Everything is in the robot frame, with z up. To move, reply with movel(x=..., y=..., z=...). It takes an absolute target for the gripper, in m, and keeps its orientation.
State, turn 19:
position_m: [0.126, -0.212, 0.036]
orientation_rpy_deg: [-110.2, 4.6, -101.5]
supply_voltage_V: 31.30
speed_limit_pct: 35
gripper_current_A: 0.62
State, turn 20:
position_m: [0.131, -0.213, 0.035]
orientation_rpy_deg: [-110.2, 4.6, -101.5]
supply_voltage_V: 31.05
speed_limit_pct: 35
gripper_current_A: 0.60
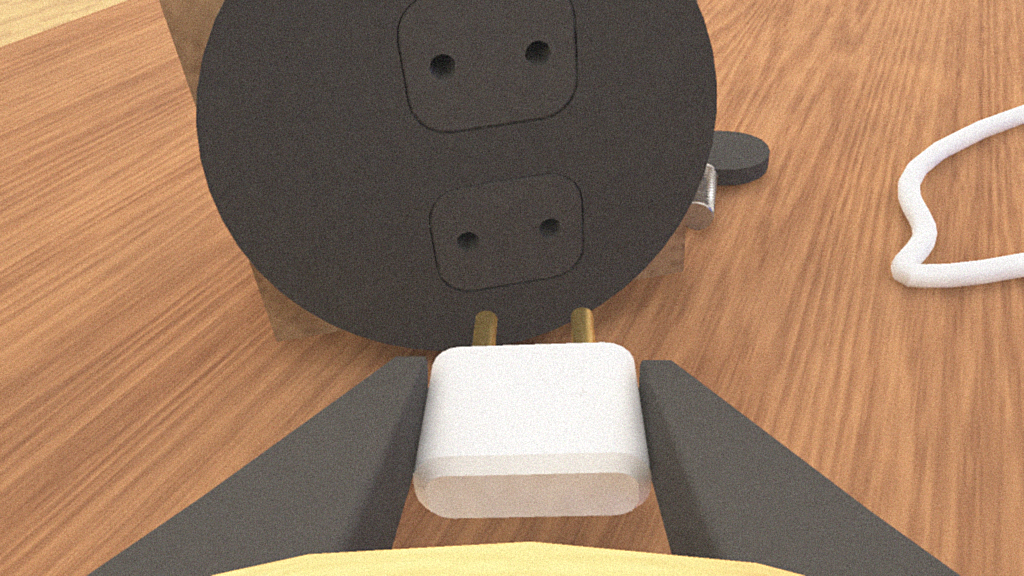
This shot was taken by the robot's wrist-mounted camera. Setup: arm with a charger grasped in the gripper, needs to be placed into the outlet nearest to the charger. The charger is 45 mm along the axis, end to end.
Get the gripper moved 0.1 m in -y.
movel(x=0.131, y=-0.313, z=0.035)
